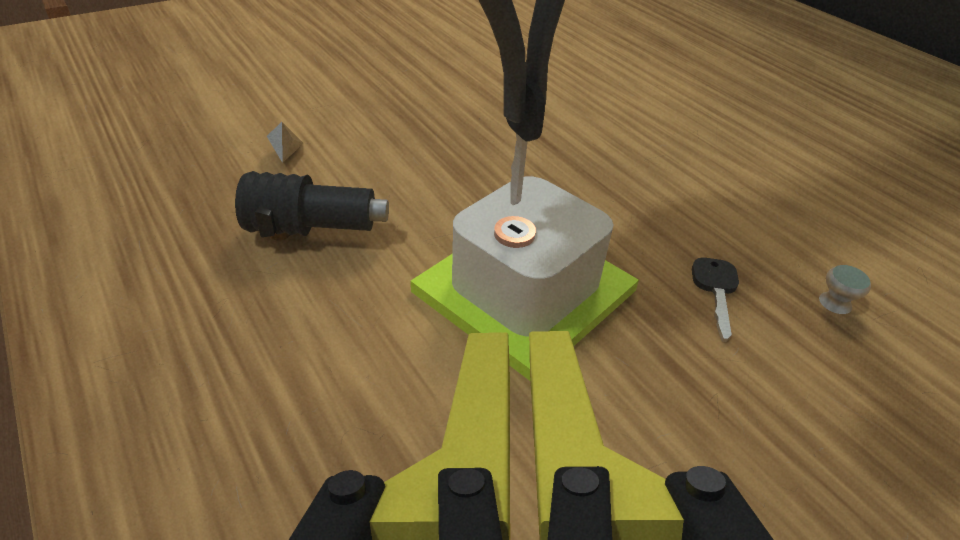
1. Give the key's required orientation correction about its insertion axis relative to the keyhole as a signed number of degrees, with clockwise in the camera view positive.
-18°

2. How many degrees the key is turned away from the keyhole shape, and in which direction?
18° clockwise

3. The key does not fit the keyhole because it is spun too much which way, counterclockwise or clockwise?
clockwise

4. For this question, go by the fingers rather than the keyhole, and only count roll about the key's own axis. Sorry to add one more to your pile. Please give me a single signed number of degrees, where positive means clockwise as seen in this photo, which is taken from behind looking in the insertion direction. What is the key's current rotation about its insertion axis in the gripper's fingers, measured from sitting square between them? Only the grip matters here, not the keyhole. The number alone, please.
18

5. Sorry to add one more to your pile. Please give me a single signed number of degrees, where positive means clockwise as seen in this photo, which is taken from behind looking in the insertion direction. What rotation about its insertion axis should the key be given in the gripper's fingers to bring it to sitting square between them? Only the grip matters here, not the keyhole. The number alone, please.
-18

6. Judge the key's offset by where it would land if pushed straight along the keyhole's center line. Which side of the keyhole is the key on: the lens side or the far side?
the far side

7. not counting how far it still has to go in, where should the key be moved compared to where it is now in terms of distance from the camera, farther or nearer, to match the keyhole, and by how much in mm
nearer, 2.2 mm

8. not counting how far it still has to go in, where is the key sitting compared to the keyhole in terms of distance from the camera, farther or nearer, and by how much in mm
farther, 2.2 mm

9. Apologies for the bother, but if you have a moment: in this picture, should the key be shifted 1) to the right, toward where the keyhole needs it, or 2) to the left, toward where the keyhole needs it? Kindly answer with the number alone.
1

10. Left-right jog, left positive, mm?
-1.6 mm

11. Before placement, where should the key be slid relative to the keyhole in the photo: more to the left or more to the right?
It should be slid more to the right.
